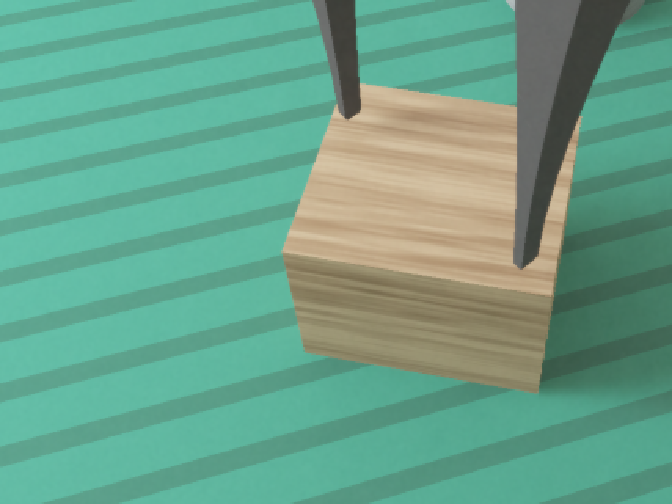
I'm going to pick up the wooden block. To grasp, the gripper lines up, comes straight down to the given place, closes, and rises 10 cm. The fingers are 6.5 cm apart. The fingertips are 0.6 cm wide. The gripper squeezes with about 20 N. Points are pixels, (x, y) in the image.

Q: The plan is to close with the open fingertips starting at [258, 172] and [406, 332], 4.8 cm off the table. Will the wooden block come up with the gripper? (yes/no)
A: no
